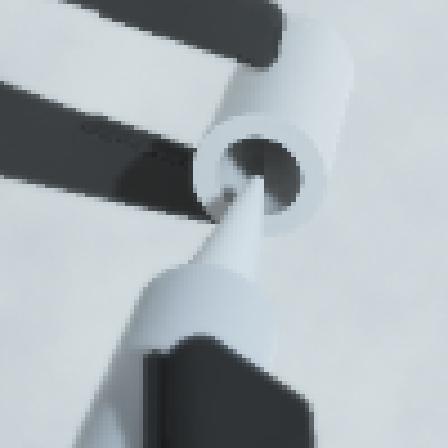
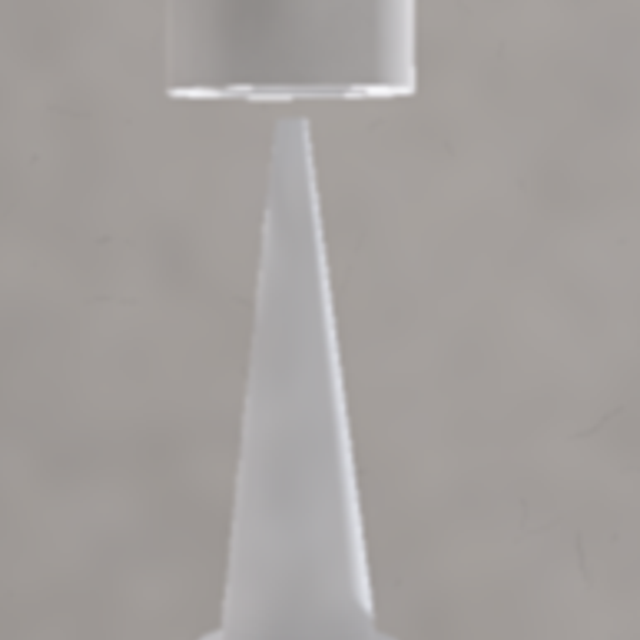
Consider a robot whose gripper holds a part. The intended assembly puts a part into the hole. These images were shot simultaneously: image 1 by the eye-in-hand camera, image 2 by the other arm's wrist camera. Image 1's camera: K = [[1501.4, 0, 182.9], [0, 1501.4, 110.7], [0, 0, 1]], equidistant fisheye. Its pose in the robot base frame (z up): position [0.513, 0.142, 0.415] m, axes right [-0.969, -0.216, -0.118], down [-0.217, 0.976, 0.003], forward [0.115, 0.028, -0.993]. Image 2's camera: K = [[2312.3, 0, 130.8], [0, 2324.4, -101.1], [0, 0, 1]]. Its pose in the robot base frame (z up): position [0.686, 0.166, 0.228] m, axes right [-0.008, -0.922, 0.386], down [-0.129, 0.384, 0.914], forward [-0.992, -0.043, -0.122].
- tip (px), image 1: (256, 183)
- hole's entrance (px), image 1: (258, 177)
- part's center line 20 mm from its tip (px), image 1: (230, 256)
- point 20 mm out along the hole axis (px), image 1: (233, 249)
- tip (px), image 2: (290, 119)
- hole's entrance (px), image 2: (290, 92)
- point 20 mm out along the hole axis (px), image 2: (294, 384)
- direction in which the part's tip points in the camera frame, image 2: [-0.01, -0.99, 0.13]
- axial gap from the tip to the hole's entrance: 1.9 mm
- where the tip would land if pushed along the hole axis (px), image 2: (290, 92)
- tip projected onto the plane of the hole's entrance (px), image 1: (258, 177)
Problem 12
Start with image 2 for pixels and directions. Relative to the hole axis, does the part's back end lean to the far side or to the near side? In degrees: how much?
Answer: 0.0°
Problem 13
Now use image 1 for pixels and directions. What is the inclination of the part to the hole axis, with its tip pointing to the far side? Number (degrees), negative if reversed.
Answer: 0.0
